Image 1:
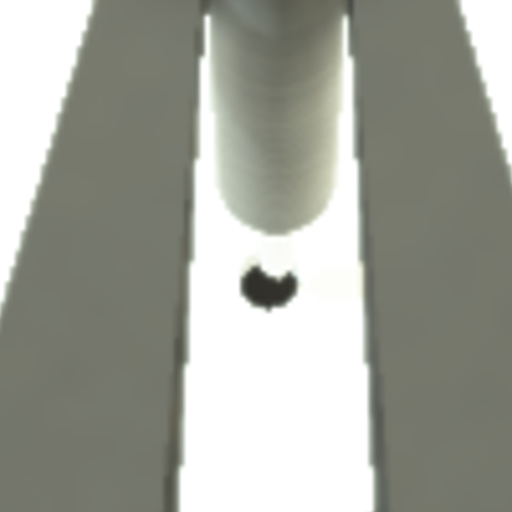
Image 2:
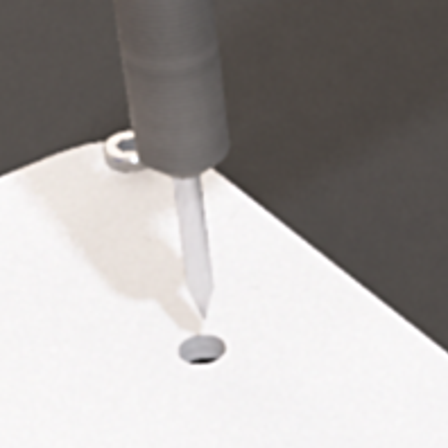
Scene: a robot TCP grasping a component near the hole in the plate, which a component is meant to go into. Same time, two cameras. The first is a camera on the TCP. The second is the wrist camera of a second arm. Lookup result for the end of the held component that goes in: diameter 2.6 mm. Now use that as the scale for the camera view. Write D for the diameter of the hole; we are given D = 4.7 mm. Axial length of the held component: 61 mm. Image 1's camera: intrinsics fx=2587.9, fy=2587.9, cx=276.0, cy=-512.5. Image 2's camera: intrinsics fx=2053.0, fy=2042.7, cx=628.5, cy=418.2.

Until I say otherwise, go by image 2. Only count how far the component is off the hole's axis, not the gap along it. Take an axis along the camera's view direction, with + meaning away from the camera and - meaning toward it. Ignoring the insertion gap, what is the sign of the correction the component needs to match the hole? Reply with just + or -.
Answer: -
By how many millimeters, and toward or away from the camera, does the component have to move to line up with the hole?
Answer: 1 mm toward the camera.
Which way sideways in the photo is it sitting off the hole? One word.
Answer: right
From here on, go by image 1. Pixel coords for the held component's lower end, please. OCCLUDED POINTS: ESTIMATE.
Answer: (276, 275)
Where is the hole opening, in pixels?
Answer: (268, 279)
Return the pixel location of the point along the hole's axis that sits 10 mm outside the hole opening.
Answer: (268, 231)
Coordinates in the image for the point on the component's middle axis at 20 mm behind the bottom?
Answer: (276, 173)
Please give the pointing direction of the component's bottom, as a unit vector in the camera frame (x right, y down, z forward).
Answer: [0.00, 0.59, 0.81]
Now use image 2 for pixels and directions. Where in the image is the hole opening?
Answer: (202, 349)
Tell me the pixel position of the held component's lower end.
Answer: (204, 318)
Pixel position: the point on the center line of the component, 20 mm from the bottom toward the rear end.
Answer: (182, 145)
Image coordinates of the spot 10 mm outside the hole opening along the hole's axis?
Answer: (191, 267)
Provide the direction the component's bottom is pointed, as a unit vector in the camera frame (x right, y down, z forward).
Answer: [-0.04, 0.74, 0.67]
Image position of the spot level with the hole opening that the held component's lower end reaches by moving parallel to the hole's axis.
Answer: (207, 343)
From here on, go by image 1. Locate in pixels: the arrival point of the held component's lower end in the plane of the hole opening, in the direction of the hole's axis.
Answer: (276, 290)
